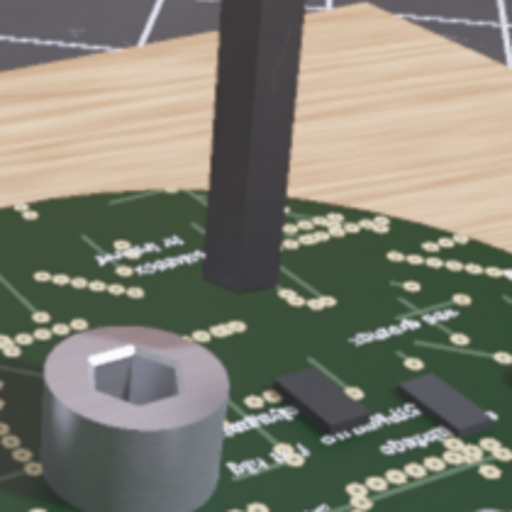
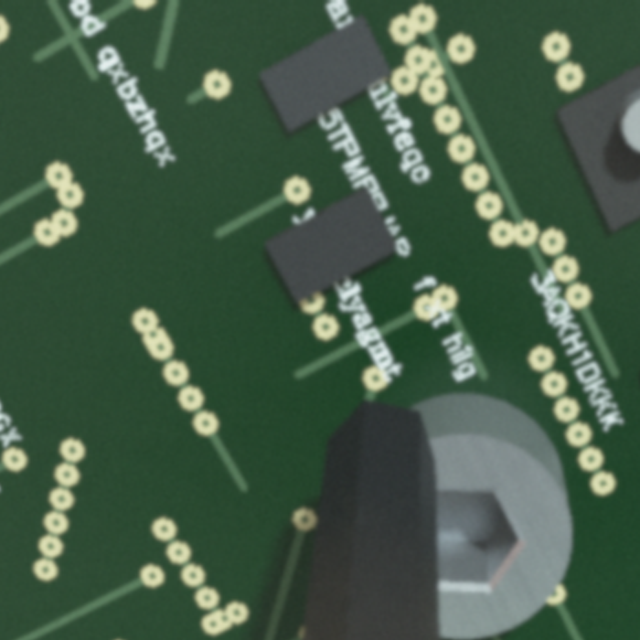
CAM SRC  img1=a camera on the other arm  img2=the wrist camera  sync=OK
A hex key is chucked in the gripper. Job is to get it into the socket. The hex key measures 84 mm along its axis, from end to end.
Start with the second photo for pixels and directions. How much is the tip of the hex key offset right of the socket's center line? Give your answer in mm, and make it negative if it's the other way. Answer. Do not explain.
-6.6

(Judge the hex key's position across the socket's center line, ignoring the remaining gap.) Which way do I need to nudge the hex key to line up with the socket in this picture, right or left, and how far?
Right, 6.6 mm

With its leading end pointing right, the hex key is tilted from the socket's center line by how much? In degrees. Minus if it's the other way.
-0.8

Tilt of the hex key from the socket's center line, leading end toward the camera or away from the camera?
Toward

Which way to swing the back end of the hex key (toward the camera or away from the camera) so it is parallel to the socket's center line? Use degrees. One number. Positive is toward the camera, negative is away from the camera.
2.0

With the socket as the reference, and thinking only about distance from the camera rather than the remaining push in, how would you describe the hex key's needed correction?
Further from the camera

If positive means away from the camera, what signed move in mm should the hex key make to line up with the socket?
+10.2 mm

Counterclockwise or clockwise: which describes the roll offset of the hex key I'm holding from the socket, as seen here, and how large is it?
Clockwise, 10.7°.
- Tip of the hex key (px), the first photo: (241,275)
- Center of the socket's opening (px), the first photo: (135,375)
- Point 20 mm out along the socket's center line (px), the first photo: (151,194)
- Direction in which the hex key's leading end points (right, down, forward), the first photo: [0.05, 0.87, 0.48]
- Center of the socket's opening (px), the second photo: (463,539)
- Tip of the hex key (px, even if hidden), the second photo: (382,448)
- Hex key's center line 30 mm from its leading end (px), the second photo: (373,621)
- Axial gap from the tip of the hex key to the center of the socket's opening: 7.9 mm
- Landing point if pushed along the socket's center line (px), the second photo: (385,416)
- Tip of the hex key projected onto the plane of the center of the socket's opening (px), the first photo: (232,342)

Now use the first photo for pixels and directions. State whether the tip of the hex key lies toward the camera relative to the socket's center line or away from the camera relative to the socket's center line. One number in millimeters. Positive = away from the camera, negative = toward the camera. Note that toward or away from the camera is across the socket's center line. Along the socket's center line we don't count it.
8.1

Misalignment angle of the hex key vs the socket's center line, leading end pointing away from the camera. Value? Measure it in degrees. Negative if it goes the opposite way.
1.1

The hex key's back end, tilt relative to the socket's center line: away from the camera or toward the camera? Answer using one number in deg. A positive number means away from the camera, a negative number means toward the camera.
-1.1

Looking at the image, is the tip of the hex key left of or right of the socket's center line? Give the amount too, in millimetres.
Right, 9.1 mm
